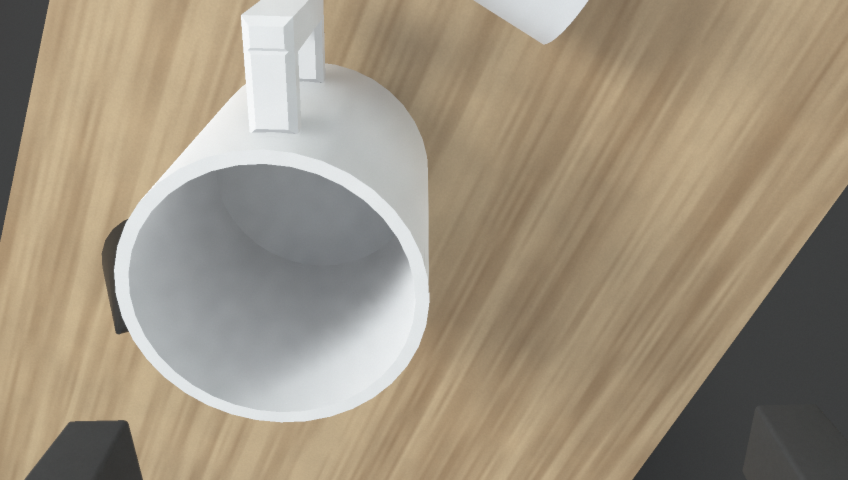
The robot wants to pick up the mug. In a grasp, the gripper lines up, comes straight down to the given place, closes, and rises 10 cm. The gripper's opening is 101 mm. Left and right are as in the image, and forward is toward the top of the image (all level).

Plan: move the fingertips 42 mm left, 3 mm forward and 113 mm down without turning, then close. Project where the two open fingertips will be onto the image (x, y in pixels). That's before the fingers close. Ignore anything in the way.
(125, 184) and (462, 174)

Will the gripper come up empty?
No.
